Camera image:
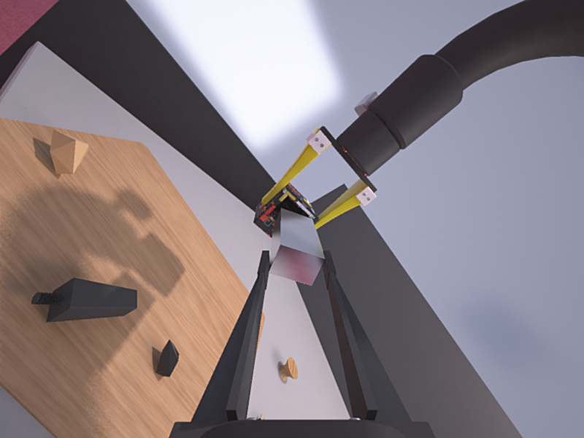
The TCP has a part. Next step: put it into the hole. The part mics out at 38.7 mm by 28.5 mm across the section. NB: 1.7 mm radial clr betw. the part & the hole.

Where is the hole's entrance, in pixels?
(290, 217)

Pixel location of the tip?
(292, 224)

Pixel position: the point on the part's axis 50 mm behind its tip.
(294, 245)

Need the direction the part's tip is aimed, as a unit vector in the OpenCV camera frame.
[-0.04, -0.38, 0.93]

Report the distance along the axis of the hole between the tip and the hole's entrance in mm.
Hard to tell at this size: about 0 to 15 mm. A closer look would settle it.

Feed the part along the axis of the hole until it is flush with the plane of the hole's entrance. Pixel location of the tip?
(291, 220)

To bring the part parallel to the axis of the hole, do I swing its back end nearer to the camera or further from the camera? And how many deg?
Nearer, 0.2 degrees

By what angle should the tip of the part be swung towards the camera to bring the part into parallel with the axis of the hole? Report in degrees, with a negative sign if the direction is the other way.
-0.2

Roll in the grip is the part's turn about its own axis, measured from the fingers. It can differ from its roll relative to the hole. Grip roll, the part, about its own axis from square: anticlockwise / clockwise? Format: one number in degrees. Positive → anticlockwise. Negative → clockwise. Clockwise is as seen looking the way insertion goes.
-21.2

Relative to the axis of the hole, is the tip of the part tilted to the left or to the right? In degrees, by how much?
Right, 2.6 degrees

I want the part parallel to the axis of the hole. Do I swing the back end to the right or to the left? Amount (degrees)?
Right, 2.6 degrees

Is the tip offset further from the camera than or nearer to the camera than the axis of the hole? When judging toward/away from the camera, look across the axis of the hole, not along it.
Further

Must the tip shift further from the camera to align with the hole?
No

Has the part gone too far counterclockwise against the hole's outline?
Yes

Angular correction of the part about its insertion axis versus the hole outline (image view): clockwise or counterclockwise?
clockwise
